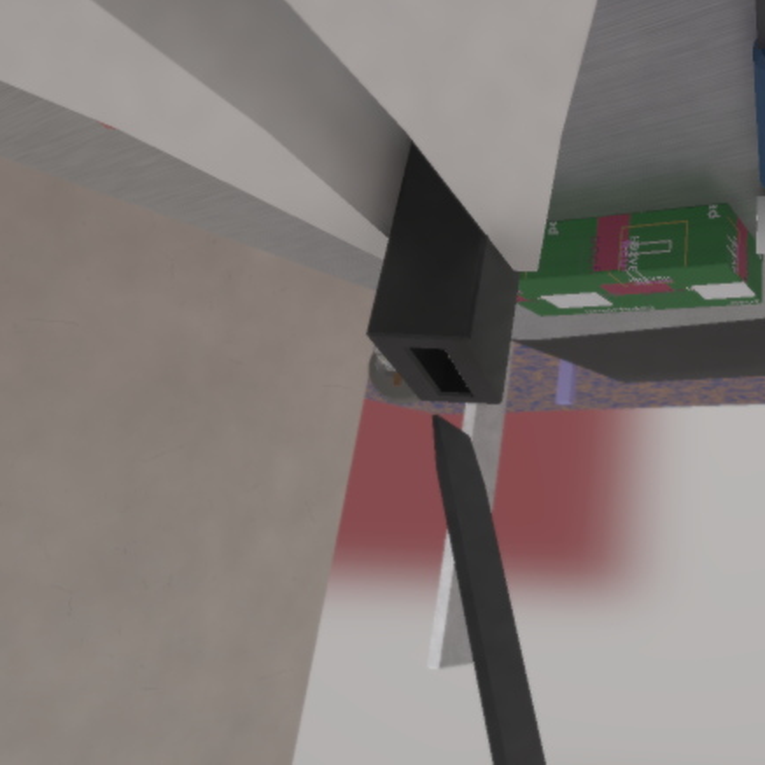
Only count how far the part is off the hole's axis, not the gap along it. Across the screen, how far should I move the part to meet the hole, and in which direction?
2.9 mm to the left
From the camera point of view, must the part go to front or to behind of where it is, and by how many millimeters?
To front, 2.4 mm
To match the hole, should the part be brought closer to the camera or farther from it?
Closer
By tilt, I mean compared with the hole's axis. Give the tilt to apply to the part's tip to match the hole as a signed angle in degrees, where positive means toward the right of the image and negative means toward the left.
+20°
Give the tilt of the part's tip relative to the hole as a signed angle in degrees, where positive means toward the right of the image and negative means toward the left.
-20°
